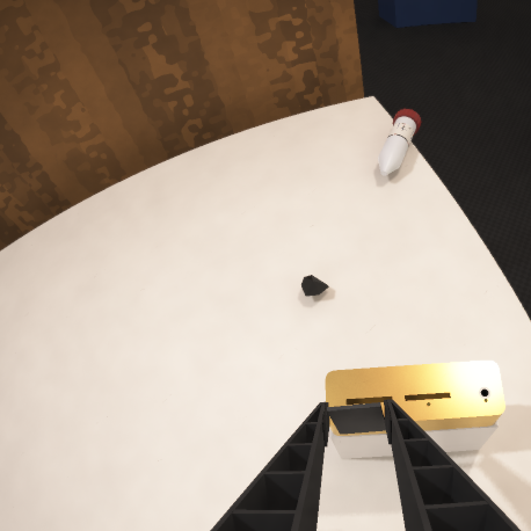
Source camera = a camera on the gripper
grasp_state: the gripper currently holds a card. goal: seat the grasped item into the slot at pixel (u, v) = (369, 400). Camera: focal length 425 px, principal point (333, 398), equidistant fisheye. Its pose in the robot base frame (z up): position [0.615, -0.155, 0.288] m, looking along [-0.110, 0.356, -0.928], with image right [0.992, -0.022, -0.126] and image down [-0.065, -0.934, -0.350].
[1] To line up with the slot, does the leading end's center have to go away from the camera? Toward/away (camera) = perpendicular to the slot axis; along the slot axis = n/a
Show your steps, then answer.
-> Leading end at (363, 430), slot at (369, 400)
Gap along the axis ≈ 8.5 mm
Pushed straight in, it lands at (364, 435)
Its miss has a component of 33.5 px towards the camera
Scale that way ≈ 1.77 px/mm
Offset = 33.5 / 1.77 = 18.9 mm
Final answer: Yes
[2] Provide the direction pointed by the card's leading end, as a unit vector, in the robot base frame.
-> [0.07, -0.06, -1.00]
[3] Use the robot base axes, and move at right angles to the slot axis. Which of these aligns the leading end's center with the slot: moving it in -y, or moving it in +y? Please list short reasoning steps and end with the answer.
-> Move right ≈ 5.8 mm, along [0.99, 0.11, 0.00]
Move away from the camera ≈ 18.9 mm, along [-0.11, 0.99, 0.00]
y: 5.8 × 0.11 + 18.9 × 0.99 = 19.3 mm
Final answer: +y
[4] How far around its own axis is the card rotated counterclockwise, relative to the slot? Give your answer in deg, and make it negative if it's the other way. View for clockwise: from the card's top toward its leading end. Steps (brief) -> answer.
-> Across its leading end, its midline runs from (340, 432) to (386, 428)
Matched to the slot, that would run from (340, 432) to (386, 428)
So it's rolled about 0°
Final answer: 0
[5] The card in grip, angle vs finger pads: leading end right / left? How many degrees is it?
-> Right, 8°
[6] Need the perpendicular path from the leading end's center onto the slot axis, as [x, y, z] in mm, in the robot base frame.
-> [3.6, 19.4, 0.0]
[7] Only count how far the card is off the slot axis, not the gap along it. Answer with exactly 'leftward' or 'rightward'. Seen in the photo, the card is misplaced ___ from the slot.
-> leftward
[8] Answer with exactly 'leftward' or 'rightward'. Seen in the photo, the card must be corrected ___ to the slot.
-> rightward
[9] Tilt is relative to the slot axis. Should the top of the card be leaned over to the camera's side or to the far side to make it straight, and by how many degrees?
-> To the camera's side, 4 degrees.
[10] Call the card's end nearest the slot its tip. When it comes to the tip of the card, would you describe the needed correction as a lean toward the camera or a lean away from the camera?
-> Away
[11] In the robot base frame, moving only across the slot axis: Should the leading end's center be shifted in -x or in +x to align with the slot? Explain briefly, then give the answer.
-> Move right ≈ 5.8 mm, along [0.99, 0.11, 0.00]
Move away from the camera ≈ 18.9 mm, along [-0.11, 0.99, 0.00]
x: 5.8 × 0.99 + 18.9 × -0.11 = 3.7 mm
Final answer: +x
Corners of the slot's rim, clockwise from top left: (346, 399), (392, 396), (392, 401), (346, 404)
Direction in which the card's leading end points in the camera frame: [0.20, 0.40, 0.90]
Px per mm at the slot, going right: 1.8
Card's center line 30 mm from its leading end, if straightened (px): (359, 411)
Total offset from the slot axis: 19.7 mm
